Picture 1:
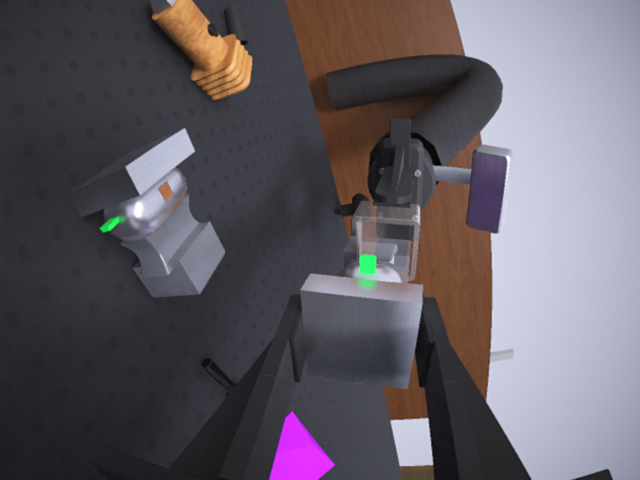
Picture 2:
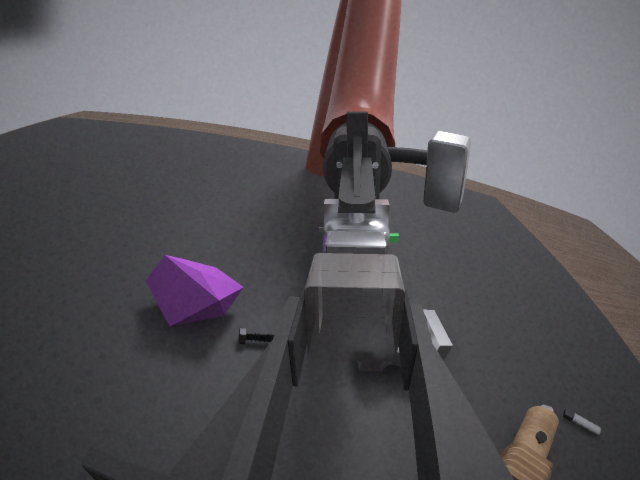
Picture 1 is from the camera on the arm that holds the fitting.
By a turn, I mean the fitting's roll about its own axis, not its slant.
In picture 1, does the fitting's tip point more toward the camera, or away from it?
away
